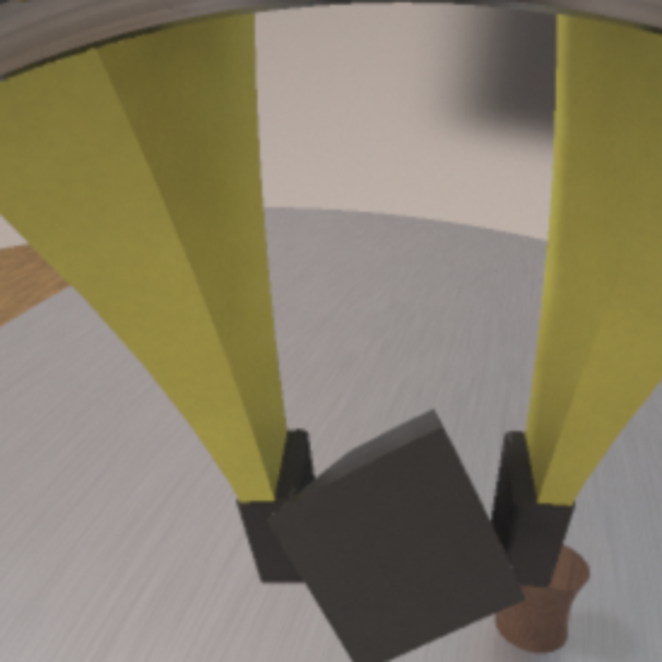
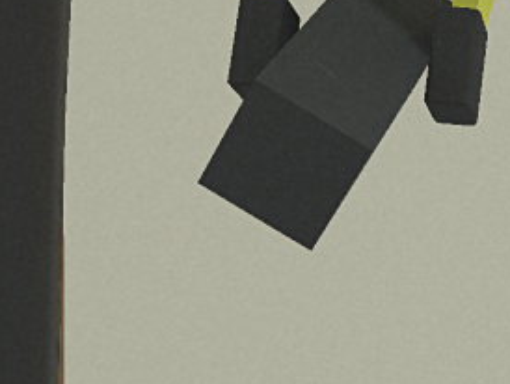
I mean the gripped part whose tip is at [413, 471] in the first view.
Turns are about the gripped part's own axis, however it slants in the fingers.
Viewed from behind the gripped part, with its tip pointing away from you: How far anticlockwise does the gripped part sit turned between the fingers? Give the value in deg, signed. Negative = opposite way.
28
